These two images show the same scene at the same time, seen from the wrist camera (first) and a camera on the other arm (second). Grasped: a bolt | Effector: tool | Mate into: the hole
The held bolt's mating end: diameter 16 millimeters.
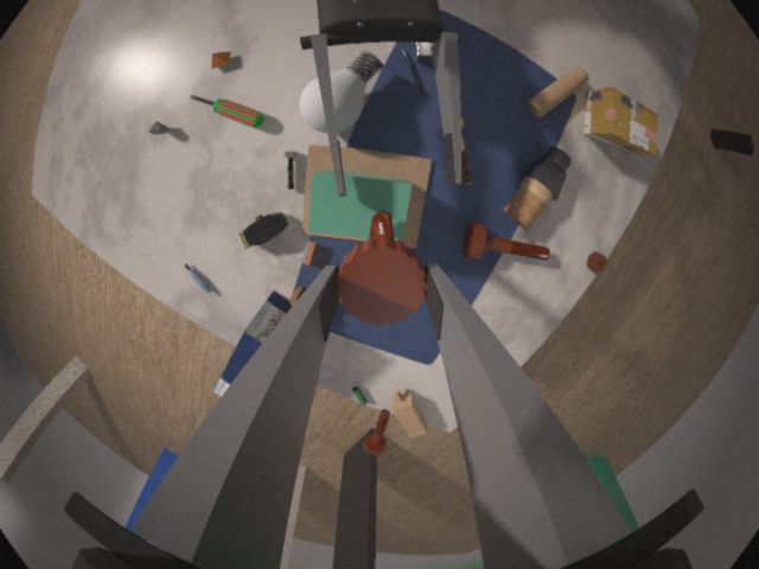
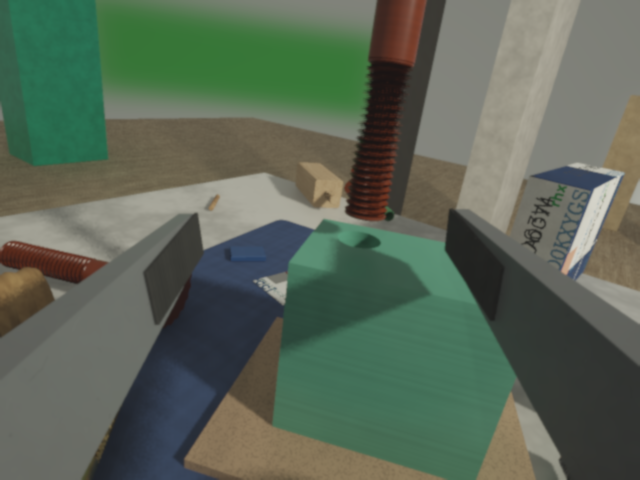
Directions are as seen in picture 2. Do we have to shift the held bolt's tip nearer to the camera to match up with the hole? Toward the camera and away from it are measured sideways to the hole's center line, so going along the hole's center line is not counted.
no
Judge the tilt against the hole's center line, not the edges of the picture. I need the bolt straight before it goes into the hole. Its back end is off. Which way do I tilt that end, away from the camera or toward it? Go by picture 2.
Toward the camera.
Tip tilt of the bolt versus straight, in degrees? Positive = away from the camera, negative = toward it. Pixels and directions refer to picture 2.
-4°
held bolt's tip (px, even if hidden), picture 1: [381, 221]
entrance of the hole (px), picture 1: [382, 221]
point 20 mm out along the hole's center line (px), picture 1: [382, 227]
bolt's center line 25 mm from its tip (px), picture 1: [381, 232]
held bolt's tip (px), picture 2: [364, 215]
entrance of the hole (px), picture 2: [359, 239]
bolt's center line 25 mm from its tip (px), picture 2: [376, 148]
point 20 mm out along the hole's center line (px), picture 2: [367, 190]
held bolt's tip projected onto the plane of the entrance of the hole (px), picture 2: [360, 241]
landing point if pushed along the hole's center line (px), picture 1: [381, 218]
